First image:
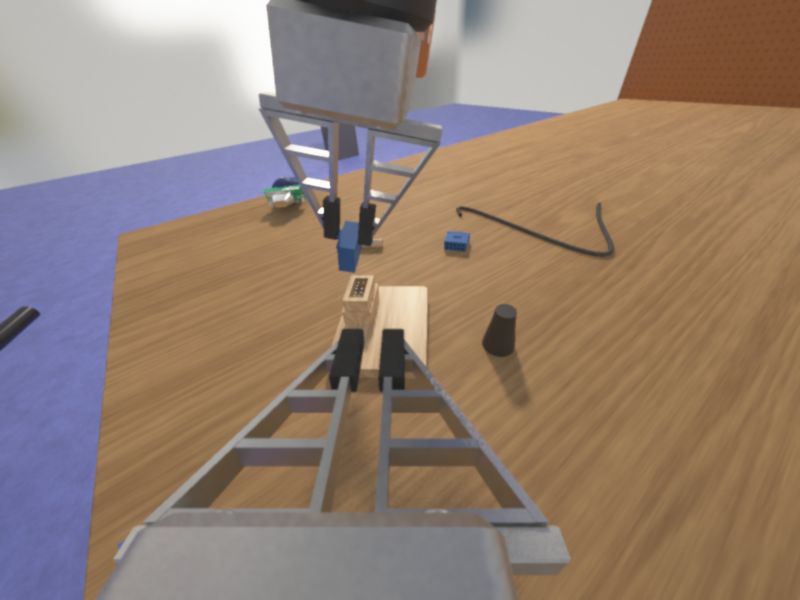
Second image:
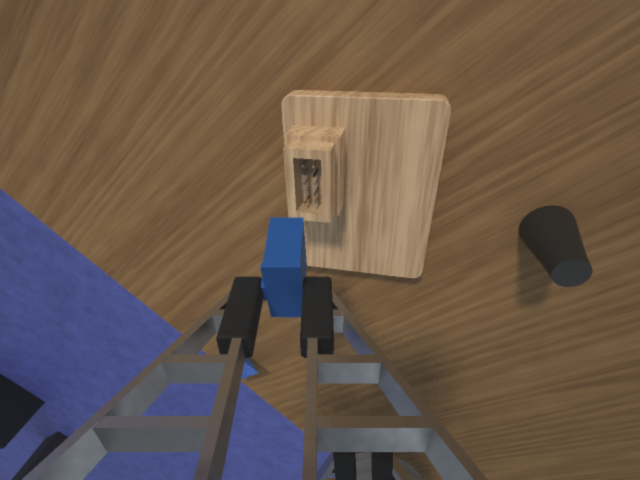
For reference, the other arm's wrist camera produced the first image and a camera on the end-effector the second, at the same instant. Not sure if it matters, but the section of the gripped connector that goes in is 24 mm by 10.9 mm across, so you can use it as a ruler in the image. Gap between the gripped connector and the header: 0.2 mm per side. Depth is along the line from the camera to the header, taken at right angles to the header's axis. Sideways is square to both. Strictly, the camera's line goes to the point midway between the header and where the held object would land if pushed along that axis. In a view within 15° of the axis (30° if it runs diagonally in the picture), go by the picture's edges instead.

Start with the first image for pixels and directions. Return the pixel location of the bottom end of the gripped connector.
[350, 259]

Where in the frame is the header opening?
[358, 287]

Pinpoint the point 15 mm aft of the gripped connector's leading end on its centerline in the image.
[350, 243]

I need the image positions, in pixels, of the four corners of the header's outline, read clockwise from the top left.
[354, 278], [368, 277], [363, 297], [348, 297]

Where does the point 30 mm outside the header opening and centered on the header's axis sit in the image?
[352, 254]

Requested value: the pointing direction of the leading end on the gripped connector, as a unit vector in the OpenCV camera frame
[-0.11, 0.60, 0.79]

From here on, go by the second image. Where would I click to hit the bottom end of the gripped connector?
[289, 242]

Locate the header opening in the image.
[308, 187]

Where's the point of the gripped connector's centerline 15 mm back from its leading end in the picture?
[286, 275]

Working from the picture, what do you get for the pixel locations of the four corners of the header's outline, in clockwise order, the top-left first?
[292, 158], [321, 159], [322, 214], [296, 212]

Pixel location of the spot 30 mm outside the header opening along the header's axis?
[287, 226]

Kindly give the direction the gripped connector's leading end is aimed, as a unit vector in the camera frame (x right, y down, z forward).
[0.02, -0.71, 0.70]

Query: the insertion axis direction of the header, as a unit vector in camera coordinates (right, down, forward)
[0.21, -0.55, 0.81]

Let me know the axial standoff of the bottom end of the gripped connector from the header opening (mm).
30 mm

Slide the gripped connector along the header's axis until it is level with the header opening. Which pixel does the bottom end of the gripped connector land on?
[309, 202]

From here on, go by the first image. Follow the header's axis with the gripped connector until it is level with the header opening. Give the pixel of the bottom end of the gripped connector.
[357, 292]

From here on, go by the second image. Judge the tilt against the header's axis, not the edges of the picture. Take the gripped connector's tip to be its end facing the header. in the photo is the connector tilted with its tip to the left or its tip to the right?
left

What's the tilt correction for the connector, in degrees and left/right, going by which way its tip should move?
14.6° right

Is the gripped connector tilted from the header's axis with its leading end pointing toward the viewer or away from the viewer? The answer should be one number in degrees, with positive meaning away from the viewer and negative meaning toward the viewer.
-5.3

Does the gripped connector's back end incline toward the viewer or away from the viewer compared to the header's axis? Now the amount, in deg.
away, 5.3 degrees

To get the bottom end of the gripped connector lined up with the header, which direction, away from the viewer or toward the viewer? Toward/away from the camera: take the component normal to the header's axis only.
toward

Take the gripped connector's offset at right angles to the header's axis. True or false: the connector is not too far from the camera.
False

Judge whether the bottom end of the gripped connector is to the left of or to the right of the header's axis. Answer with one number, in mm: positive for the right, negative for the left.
+3

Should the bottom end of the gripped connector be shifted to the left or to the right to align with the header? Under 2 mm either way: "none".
left

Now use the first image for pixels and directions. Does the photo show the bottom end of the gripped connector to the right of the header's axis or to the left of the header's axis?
left

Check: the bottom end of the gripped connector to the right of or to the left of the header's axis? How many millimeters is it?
left, 2 mm
